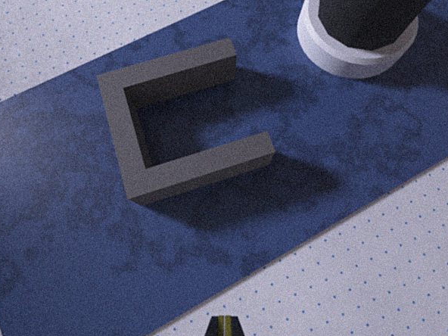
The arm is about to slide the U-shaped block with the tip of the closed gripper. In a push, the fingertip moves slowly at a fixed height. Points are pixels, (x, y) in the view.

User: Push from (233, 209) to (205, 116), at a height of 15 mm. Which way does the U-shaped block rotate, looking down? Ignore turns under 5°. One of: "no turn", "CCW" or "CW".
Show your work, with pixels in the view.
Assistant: In the view, it goes mostly up.
The center of mass is at (172, 125).
The push's line passes right of the center of mass.
Pushing up, right of the center of mass, turns it counterclockwise.
Answer: CCW
